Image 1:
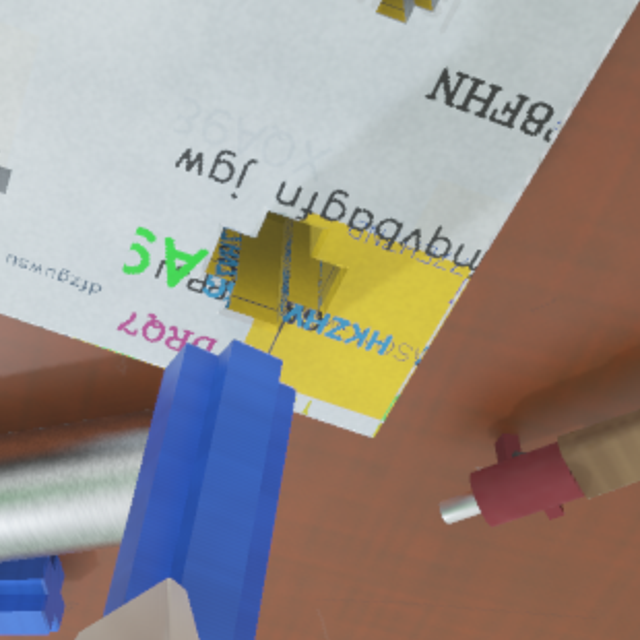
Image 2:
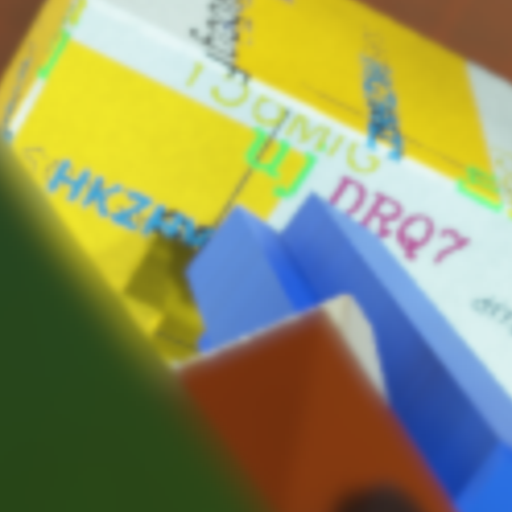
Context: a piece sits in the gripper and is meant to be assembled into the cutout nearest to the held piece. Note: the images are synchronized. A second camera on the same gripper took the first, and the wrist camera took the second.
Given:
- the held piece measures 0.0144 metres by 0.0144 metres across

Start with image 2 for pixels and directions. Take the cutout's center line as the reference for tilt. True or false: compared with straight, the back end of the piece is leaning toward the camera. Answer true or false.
true
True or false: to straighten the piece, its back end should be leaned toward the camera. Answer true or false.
false
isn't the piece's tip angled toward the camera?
no
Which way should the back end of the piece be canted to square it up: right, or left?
It should be canted left.
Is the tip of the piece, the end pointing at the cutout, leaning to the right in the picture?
No
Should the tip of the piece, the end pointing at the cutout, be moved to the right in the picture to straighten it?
Yes
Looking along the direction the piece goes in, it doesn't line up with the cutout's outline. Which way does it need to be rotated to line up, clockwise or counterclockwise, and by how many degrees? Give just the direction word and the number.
counterclockwise 8
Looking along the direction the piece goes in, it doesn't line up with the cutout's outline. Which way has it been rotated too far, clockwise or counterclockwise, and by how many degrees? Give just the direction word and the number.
clockwise 8
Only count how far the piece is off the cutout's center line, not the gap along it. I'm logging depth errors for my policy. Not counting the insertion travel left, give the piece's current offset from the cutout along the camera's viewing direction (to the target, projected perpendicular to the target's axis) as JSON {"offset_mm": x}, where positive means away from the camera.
{"offset_mm": -7.8}
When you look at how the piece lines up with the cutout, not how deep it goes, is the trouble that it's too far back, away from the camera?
No
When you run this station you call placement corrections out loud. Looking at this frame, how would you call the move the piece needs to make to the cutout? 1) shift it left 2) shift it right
1
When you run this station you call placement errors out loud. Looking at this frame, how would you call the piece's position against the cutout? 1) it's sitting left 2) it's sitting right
2
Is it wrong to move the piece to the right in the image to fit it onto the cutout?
Yes
